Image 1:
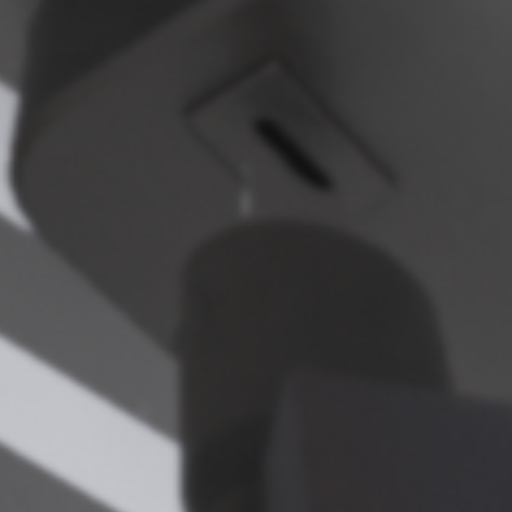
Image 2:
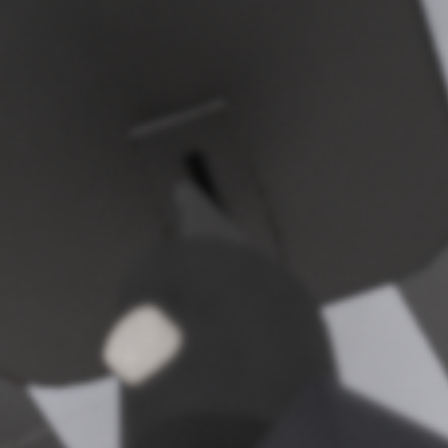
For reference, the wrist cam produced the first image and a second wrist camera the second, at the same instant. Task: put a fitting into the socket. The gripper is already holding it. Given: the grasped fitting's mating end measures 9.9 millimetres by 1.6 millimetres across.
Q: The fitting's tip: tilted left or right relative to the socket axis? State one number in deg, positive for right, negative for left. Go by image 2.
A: +5.5
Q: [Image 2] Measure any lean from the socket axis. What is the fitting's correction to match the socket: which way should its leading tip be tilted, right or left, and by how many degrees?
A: Left, 5.5 degrees
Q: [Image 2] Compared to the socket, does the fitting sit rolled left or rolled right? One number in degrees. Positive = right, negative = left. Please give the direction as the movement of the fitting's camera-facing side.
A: -22.8
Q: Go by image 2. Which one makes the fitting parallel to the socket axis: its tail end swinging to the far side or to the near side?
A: near side
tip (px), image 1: (294, 187)
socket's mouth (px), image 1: (292, 160)
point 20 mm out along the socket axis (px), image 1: (304, 328)
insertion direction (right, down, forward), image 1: [0.06, -0.52, 0.85]
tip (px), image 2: (213, 215)
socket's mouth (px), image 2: (209, 200)
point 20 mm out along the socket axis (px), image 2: (238, 299)
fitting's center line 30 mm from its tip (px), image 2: (238, 431)
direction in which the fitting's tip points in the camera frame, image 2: [0.05, -0.39, 0.92]
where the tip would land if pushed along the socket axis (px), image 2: (209, 199)
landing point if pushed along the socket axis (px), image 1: (292, 160)
